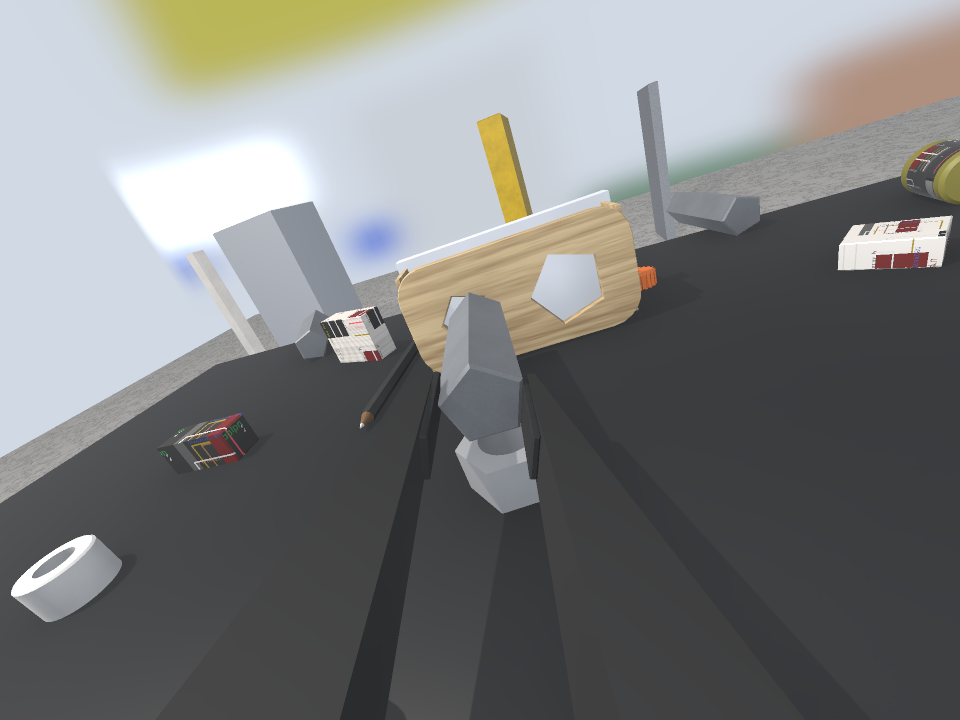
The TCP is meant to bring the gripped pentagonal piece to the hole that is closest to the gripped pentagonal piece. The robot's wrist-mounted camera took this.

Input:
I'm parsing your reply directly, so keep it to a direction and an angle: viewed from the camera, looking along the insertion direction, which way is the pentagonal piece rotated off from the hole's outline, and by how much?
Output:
clockwise 18°
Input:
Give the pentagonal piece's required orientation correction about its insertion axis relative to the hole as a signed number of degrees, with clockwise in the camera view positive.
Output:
-18°
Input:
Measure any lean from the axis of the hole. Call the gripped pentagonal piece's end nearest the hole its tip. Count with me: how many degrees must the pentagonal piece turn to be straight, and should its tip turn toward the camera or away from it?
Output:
2 degrees, toward the camera.
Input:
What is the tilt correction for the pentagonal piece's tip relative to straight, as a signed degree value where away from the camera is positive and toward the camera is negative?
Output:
-2°
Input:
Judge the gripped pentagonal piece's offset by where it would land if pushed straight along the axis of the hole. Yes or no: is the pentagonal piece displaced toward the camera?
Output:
Yes
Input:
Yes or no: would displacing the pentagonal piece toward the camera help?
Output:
No
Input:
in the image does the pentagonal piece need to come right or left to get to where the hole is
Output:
left
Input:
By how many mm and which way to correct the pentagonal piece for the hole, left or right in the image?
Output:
5 mm left
